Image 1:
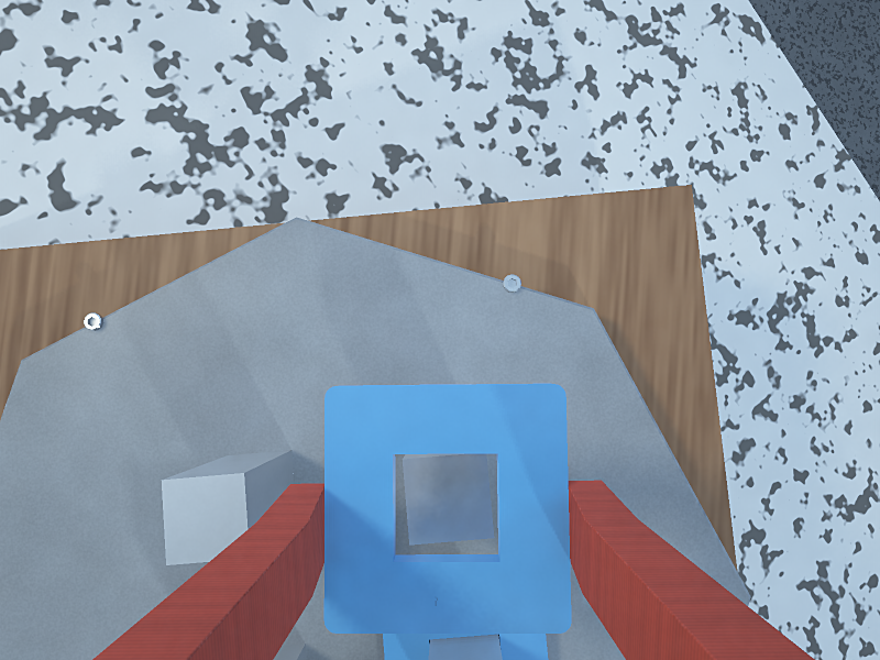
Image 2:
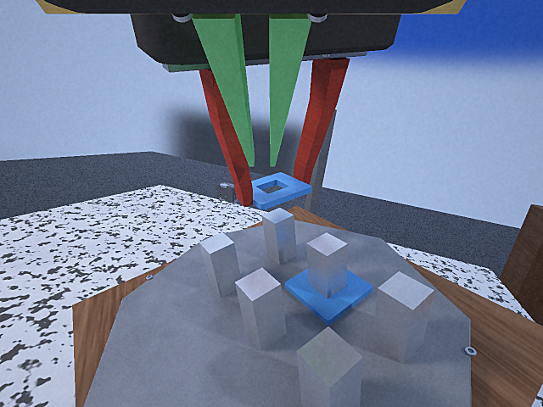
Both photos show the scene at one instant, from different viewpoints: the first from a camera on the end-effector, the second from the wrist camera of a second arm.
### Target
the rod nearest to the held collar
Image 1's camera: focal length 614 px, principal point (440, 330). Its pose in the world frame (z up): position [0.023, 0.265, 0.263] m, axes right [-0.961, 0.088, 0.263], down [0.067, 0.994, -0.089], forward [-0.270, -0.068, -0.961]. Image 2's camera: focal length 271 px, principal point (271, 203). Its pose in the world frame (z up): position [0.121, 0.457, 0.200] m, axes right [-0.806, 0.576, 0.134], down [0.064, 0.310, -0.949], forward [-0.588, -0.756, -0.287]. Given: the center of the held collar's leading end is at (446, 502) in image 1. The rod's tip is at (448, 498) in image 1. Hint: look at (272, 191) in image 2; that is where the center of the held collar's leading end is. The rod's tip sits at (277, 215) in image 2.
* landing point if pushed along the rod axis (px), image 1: (447, 483)
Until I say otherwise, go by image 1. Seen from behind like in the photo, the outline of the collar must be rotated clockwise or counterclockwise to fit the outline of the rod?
counterclockwise
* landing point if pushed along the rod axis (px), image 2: (275, 213)
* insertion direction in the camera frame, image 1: [0.03, 0.07, 1.00]
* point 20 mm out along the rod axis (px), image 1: (446, 519)
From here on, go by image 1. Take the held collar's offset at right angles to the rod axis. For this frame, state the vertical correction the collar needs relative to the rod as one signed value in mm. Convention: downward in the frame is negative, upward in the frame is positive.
-3.4 mm
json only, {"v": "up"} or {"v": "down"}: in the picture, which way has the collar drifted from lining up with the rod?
{"v": "up"}
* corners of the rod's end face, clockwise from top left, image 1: (402, 459), (486, 452), (494, 538), (409, 545)
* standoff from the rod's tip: 20.2 mm
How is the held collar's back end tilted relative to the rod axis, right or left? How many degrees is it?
0 degrees
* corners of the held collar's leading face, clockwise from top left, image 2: (235, 191), (281, 176), (313, 191), (261, 210)
